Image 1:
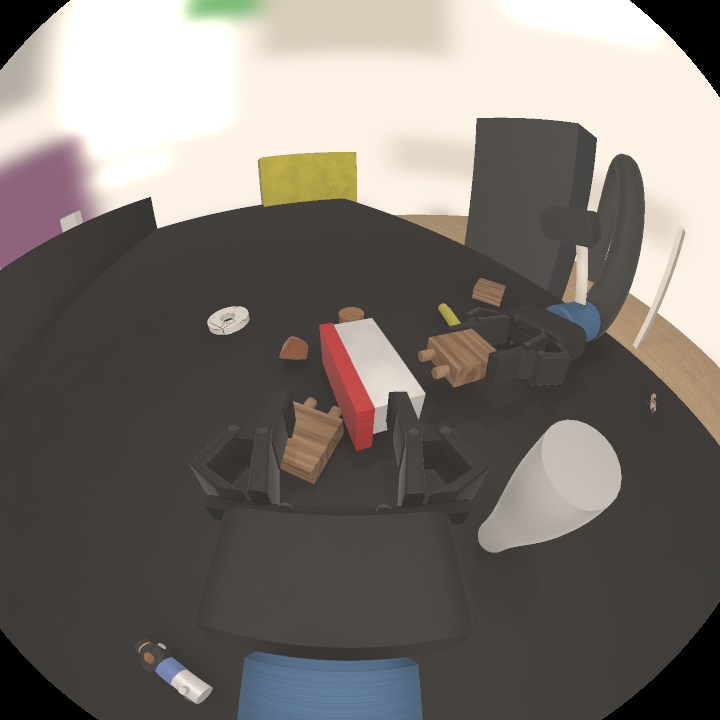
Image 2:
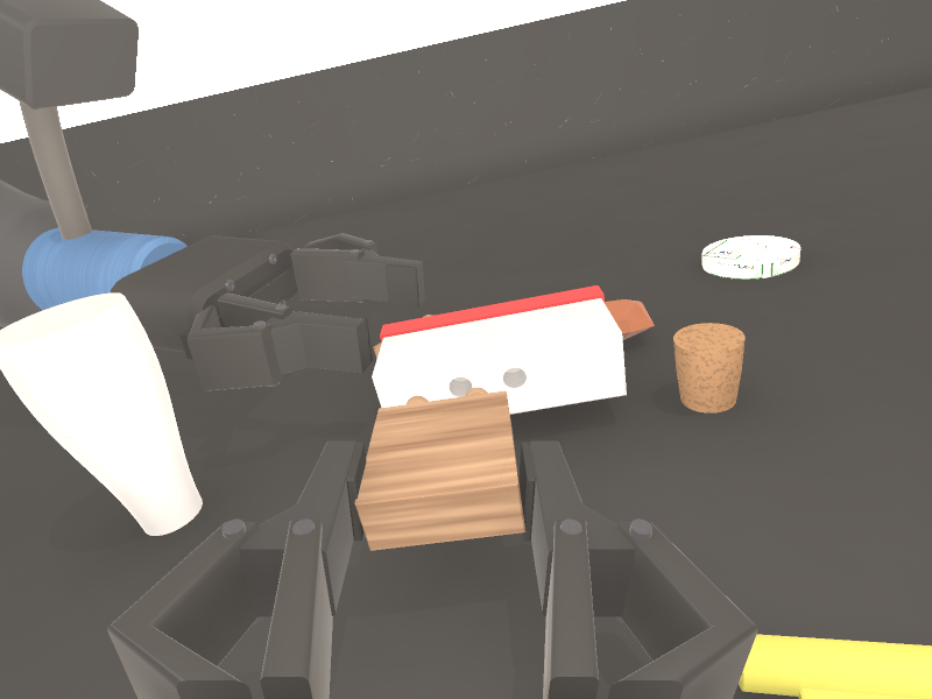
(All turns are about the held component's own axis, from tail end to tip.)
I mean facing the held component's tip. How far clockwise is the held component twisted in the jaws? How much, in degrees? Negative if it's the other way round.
9

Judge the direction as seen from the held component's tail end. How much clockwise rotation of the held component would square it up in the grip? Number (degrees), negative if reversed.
9

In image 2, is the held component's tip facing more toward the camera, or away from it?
Away
